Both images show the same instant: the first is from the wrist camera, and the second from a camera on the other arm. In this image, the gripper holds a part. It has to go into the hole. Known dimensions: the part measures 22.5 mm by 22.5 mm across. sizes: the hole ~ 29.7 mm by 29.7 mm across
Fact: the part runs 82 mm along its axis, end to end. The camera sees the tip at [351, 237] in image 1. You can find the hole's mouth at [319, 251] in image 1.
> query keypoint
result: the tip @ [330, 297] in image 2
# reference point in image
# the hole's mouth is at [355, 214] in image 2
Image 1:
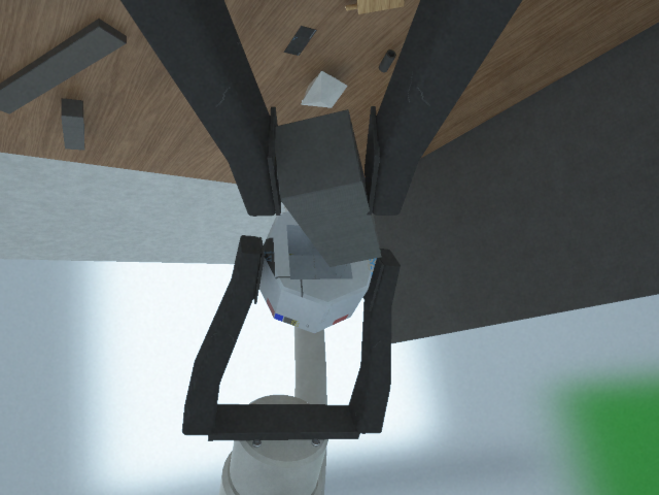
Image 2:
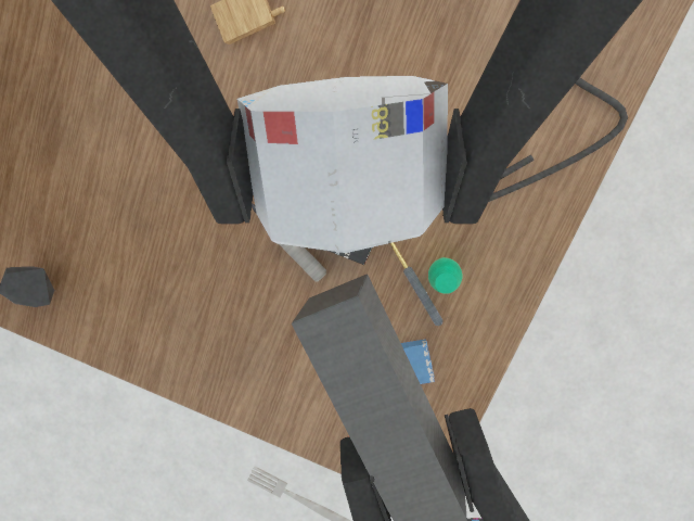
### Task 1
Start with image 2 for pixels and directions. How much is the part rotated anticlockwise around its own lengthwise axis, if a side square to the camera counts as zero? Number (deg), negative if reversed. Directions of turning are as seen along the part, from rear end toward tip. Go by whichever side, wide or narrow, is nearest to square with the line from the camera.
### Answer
+19
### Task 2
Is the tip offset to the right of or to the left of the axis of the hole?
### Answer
left
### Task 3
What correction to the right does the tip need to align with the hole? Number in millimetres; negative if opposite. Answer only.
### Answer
+9.7
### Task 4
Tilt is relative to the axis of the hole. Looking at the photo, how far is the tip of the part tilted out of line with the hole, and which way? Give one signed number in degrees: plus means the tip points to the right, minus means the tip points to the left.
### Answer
-20°
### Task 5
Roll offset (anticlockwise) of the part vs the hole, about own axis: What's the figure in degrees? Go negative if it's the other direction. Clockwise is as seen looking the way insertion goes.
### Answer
+3
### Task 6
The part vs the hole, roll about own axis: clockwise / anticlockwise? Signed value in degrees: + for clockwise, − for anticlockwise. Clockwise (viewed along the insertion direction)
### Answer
-3
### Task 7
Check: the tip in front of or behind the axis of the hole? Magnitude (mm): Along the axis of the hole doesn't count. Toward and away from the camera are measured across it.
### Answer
6.2 mm in front
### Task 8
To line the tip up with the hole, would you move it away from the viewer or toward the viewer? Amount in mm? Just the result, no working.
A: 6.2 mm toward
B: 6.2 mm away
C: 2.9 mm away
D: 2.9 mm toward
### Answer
B
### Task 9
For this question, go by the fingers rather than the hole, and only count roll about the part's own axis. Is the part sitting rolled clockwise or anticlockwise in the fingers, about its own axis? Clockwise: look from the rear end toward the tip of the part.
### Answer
anticlockwise
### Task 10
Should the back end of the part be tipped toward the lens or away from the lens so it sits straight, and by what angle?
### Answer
Away from the lens, 16°
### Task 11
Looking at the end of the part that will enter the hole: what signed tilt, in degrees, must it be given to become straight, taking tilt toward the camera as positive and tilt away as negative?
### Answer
16°
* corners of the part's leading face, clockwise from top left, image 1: [322, 218], [372, 208], [381, 257], [330, 267]
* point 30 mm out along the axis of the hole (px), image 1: [331, 216]
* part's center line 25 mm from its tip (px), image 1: [343, 219]
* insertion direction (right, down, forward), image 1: [-0.20, 0.51, 0.84]
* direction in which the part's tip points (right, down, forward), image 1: [0.16, 0.26, 0.95]
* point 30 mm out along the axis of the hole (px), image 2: [361, 298]
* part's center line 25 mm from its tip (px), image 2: [364, 364]
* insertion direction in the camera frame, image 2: [-0.08, -0.89, -0.45]
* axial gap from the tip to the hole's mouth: 24.6 mm
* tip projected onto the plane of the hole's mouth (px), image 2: [323, 225]
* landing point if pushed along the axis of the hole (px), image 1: [339, 264]
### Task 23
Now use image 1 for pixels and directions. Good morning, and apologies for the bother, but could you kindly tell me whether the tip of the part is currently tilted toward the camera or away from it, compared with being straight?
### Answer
Away
